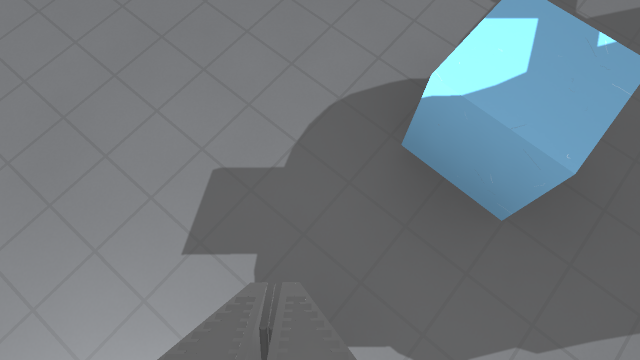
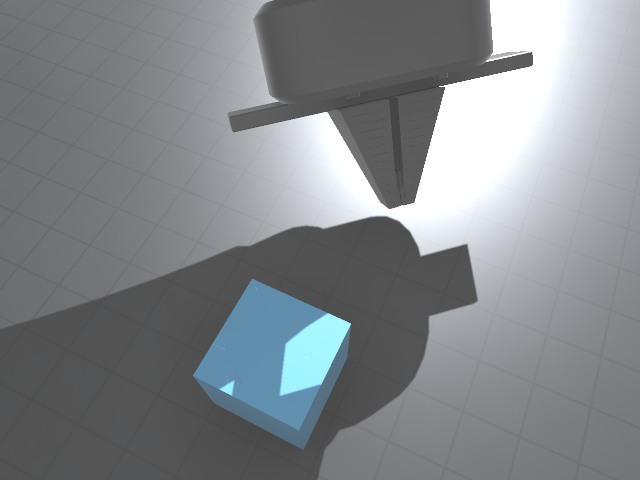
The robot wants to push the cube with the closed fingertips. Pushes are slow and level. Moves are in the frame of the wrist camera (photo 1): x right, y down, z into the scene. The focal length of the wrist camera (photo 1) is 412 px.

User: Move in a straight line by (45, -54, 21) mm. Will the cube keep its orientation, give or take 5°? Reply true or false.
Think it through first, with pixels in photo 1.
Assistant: The push goes from (276, 303) to (441, 95).
In photo 1, it goes mostly up.
The center of mass is at (509, 110). Projected to the push's height, it's at (515, 103).
The push's line passes left of the center of mass.
Pushing up, left of the center of mass, turns it clockwise.
Answer: false
